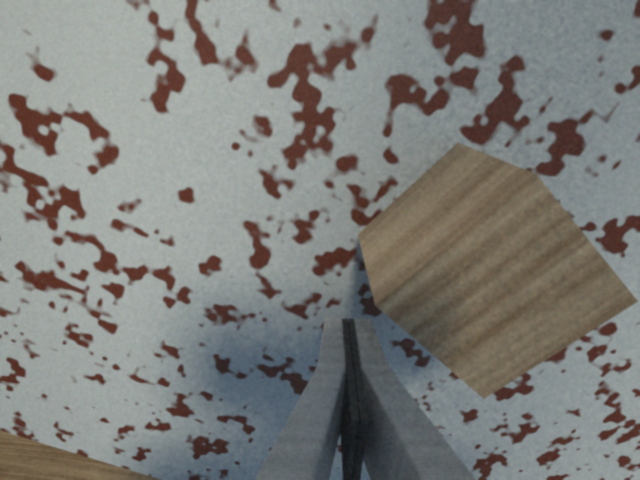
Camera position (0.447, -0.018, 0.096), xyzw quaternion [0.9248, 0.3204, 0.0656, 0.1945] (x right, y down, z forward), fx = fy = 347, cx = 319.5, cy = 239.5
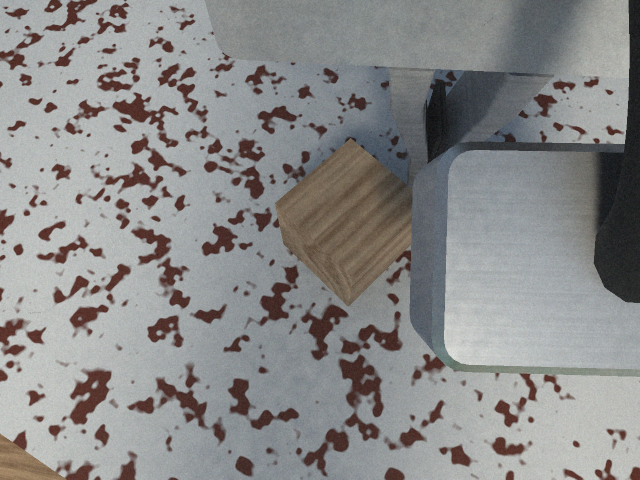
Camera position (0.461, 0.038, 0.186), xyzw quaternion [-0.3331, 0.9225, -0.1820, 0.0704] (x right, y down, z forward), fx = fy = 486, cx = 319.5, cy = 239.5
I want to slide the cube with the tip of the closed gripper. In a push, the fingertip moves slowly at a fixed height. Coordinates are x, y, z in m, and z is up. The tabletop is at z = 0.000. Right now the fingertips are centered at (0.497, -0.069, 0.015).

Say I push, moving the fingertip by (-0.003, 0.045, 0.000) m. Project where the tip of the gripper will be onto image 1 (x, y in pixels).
(450, 235)

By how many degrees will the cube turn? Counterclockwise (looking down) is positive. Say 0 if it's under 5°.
-36
